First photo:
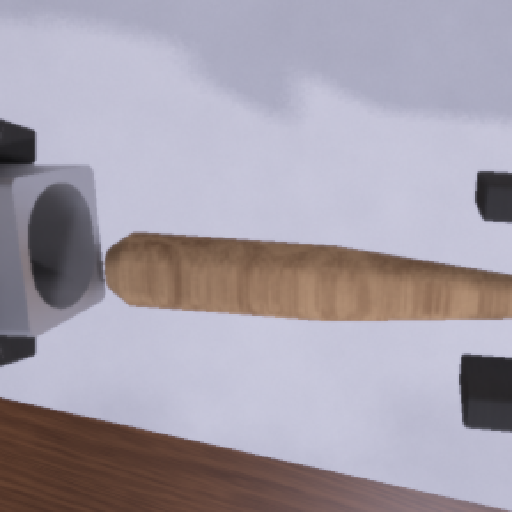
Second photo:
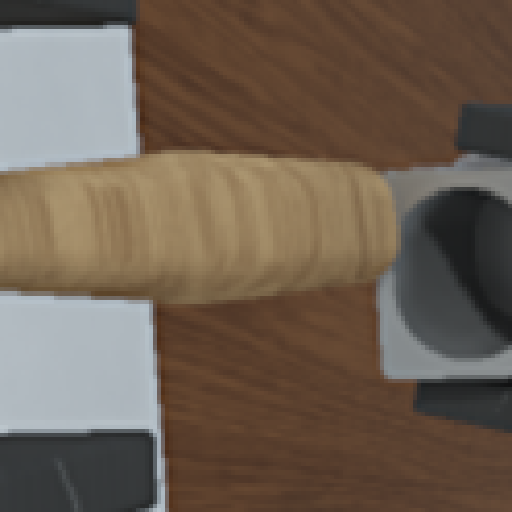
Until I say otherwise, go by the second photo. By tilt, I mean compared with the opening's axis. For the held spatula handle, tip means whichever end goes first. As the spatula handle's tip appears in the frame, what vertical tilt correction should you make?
Tip tilted up
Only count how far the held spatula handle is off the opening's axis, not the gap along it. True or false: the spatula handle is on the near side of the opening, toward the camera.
False
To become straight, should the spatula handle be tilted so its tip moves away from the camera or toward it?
It should be tilted so its tip moves away from the camera.
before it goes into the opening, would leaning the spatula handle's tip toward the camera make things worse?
yes
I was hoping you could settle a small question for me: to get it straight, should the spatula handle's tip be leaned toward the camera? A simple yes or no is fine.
No
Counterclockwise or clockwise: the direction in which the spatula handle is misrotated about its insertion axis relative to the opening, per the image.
counterclockwise
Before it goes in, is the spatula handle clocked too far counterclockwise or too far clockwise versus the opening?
counterclockwise
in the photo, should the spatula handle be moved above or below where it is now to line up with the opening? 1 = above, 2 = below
2
